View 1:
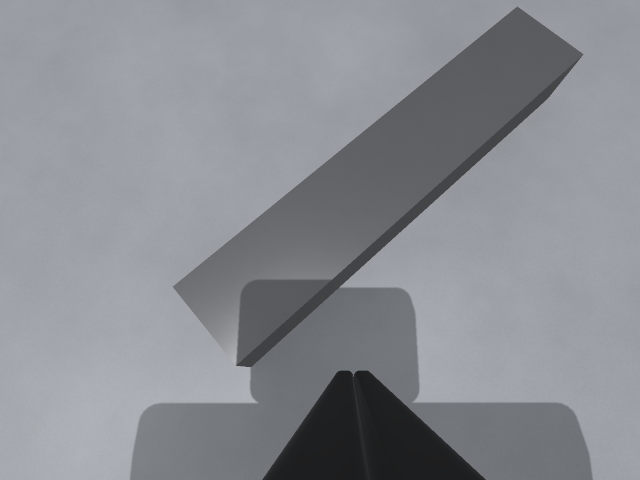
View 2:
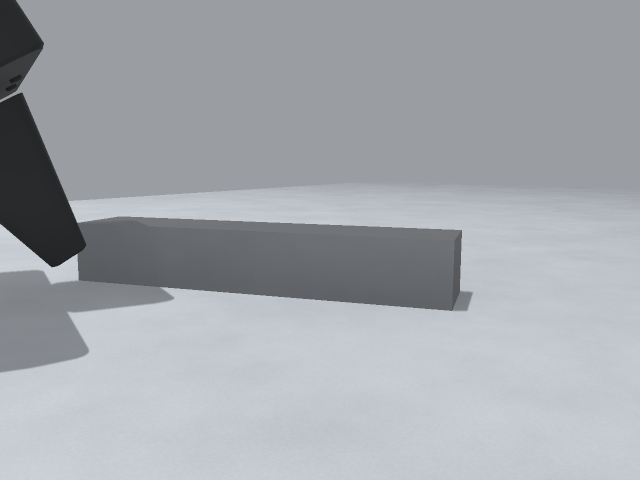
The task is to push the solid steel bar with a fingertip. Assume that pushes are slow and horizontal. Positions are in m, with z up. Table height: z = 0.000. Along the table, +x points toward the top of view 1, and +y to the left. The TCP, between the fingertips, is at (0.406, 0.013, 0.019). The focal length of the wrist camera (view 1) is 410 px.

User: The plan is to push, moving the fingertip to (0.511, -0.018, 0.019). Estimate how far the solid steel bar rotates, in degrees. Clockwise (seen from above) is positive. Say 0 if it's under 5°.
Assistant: 0

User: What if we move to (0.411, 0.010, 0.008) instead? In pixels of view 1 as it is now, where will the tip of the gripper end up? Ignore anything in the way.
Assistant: (357, 373)

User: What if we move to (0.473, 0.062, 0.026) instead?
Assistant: (220, 203)

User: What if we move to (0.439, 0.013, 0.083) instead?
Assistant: (368, 242)
